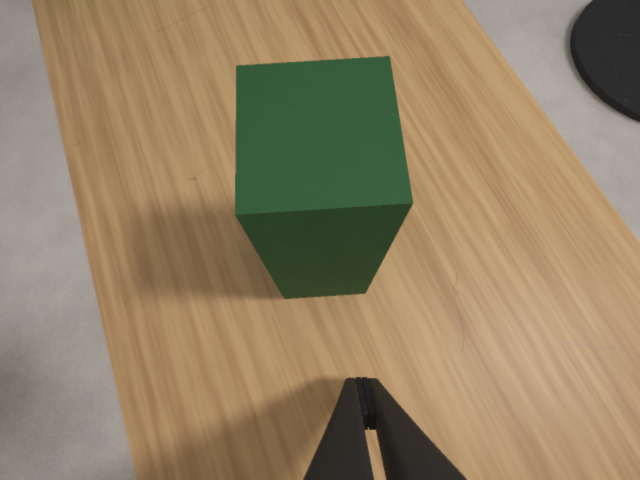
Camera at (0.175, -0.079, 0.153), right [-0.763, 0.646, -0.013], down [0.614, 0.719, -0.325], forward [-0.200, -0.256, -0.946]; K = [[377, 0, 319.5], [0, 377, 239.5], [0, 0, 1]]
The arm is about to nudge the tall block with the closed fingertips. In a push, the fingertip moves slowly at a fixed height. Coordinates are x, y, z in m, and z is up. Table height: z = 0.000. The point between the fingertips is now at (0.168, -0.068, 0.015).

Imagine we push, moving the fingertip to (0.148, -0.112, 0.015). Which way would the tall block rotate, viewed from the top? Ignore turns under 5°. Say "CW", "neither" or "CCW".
neither
